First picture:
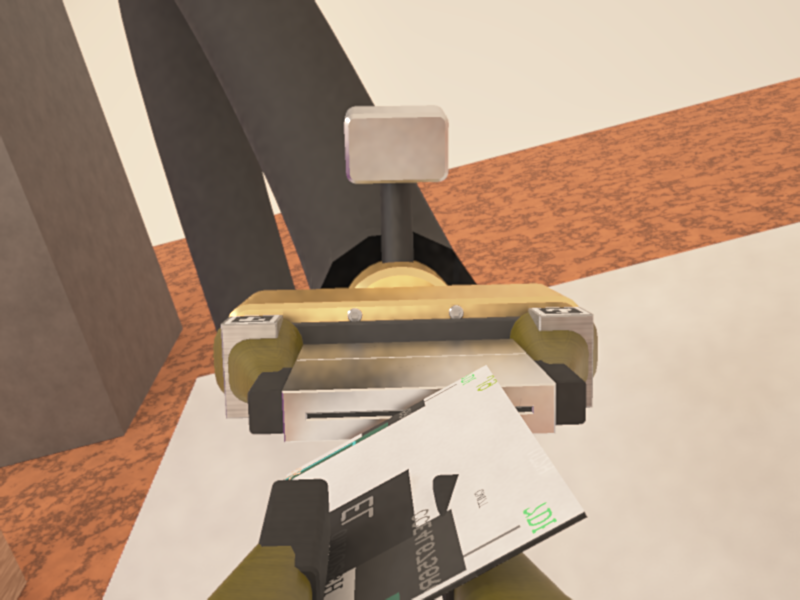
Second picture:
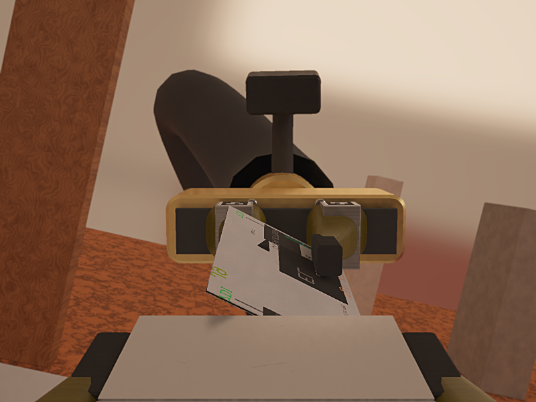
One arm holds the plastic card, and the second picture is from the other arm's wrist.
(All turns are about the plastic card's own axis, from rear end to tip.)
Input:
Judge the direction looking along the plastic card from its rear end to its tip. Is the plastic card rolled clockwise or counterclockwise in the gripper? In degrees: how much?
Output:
28° counterclockwise
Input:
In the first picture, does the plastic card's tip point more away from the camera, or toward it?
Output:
away
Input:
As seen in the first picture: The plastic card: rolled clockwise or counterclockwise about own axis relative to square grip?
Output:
counterclockwise
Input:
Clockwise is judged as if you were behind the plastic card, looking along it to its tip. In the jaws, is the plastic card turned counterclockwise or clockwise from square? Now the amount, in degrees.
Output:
28° counterclockwise
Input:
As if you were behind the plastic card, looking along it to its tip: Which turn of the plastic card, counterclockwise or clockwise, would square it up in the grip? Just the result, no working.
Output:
clockwise
